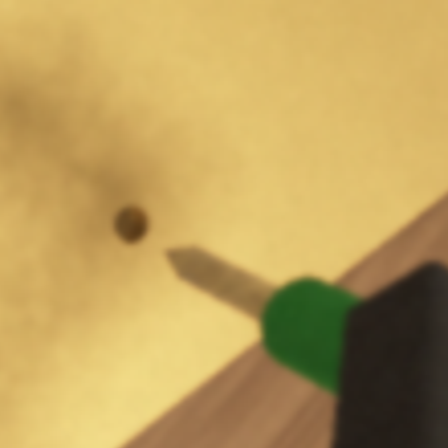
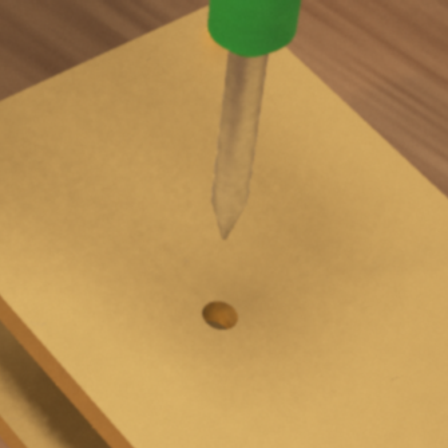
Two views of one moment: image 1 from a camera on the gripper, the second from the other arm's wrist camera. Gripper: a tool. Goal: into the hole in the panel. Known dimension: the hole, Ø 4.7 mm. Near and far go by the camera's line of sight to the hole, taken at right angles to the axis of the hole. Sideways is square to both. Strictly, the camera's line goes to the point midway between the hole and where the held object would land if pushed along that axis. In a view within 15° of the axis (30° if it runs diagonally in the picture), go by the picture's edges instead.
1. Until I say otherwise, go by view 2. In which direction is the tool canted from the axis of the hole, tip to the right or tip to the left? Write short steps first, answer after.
Tip at x=224, y=238
30 mm back along its center line: x=249, y=43
If it were straight, that would be at x=293, y=53
The difference has a component of 44.8 px to the left
At about 9.34 px/mm, that's 44.8 / 9.34 = 4.8 mm
Its back end leans asin(4.8 / 30) = 9° that way, so its tip points to the right
Answer: Right
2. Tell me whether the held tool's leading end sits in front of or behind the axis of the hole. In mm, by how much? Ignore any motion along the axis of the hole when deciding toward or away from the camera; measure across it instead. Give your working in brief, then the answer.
View 2: tip at x=224, y=238, hole at x=220, y=315
View 1: tip at x=167, y=251, hole at x=131, y=224
Let g be the gap along the axis, d the offset away from view 2's camera, and s the offset to the right in view 2
s ≈ -3.0 mm
In view 2 it looks 8.9 mm out along the axis: 0.66 g + 0.75 d + 0.01 s = 8.9
In view 1 it looks 4.4 mm out along the axis: 0.45 g - 0.85 d + 0.27 s = 4.4
Solving: g = 12.8 mm, d = 0.6 mm
Answer: 0.6 mm behind
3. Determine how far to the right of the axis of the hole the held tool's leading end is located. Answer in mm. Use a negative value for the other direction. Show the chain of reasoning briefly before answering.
Tip at x=224, y=238, hole at x=220, y=315
Gap along the axis ≈ 12.8 mm
Pushed straight in, it lands at x=199, y=303
Its miss has a component of 23.1 px to the left
Scale that way ≈ 7.79 px/mm
Offset = 23.1 / 7.79 = 3.0 mm
Answer: -3.0
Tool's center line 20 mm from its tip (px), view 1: x=245, y=292
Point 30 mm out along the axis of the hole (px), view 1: x=260, y=239
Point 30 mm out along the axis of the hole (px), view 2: x=284, y=151
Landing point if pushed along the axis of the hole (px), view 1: x=116, y=244
